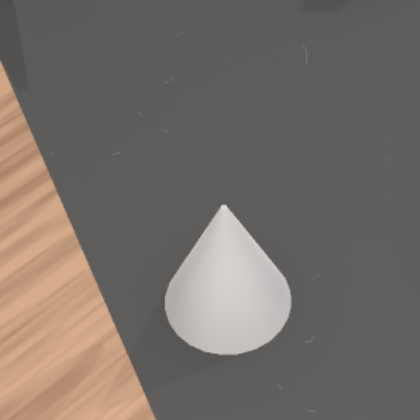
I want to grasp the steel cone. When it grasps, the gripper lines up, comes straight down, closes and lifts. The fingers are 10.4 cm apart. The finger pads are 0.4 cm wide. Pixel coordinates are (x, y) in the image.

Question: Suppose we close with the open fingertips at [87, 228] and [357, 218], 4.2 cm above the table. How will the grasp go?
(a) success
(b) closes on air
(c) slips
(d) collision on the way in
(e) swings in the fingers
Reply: c
